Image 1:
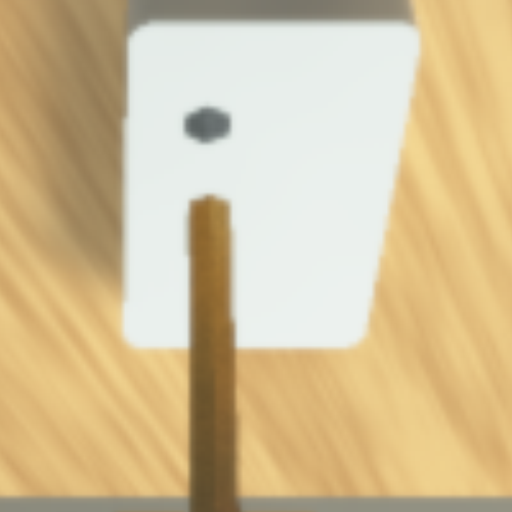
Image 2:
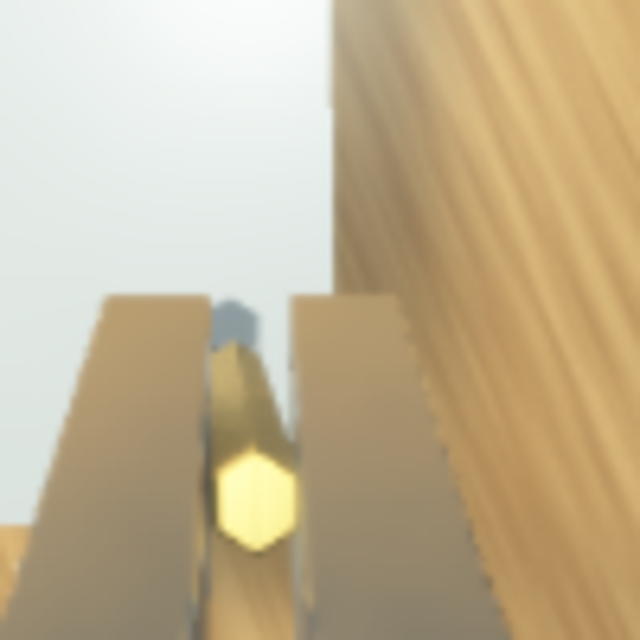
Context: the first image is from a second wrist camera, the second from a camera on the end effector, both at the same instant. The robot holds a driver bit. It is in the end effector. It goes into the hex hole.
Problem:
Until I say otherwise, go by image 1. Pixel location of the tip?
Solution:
[209, 206]
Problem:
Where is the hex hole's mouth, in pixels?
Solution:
[207, 125]
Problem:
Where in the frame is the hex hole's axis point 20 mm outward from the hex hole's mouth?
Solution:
[216, 268]
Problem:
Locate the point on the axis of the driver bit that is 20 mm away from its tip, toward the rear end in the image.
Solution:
[212, 377]
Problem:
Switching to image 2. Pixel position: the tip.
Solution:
[233, 374]
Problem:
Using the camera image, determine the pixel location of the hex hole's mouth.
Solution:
[230, 333]
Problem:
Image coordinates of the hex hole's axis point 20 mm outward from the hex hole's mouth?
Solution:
[227, 384]
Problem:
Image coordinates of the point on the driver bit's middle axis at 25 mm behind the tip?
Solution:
[241, 415]
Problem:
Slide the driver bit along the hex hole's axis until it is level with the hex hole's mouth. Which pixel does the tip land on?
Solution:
[235, 343]
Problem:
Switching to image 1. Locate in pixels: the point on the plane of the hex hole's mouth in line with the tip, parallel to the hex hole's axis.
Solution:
[203, 120]
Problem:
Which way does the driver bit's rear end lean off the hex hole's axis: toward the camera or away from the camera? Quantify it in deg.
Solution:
5 degrees away
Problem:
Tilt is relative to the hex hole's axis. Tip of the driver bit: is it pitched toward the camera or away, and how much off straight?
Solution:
Toward, 5°
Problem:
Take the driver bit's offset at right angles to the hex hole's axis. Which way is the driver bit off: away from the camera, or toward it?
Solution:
toward
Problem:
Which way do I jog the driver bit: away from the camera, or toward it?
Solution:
away
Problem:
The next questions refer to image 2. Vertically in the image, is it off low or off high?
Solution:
Low
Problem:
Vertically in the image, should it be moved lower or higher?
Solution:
Higher
